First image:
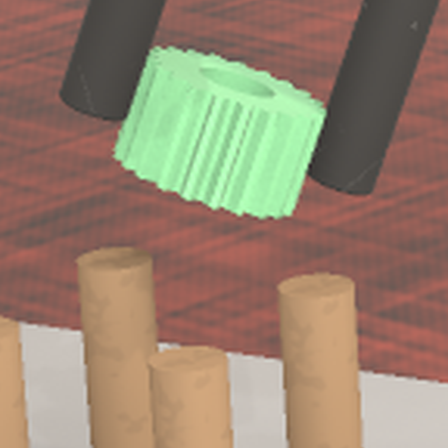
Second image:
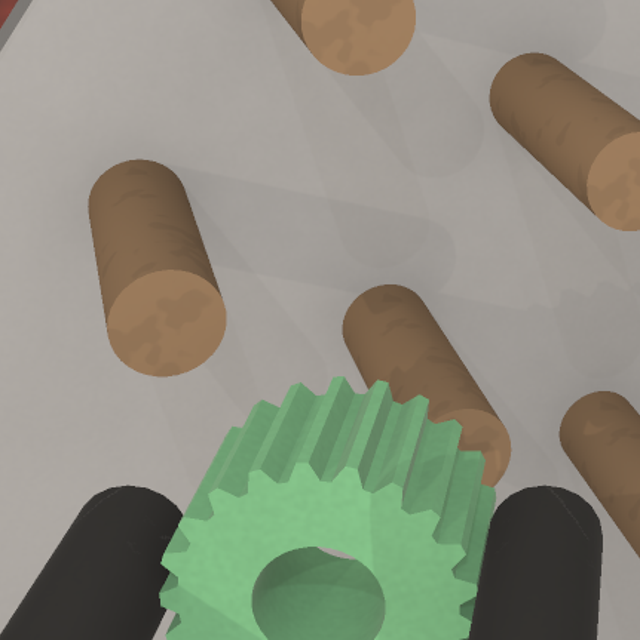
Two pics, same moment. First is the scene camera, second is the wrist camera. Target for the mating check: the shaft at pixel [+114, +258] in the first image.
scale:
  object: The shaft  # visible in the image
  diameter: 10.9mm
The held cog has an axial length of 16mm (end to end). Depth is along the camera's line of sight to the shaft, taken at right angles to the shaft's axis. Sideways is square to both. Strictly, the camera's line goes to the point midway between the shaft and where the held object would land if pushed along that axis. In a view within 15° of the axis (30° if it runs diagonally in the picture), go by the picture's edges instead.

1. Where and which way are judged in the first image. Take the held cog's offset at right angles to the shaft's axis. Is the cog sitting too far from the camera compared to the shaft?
No
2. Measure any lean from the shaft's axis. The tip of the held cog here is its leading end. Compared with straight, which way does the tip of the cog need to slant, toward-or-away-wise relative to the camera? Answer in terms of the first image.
Away from the camera
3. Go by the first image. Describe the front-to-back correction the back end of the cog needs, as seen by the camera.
Leaning toward the camera
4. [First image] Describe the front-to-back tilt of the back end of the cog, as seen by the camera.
Leaning away from the camera
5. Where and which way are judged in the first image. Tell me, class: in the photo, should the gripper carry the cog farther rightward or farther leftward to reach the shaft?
It should carry it farther leftward.
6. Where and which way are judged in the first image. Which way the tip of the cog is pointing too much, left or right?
It points too much to the left.
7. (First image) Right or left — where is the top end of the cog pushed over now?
It is pushed over to the right.
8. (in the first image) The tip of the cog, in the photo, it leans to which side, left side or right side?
left
